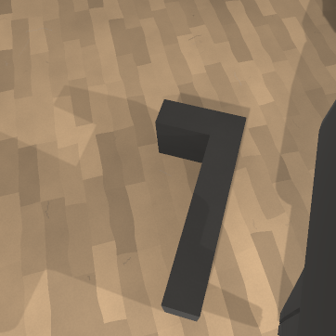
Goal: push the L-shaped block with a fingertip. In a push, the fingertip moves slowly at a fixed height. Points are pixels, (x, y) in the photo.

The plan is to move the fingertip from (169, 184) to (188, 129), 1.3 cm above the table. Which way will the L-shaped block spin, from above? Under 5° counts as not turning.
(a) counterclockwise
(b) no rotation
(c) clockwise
c
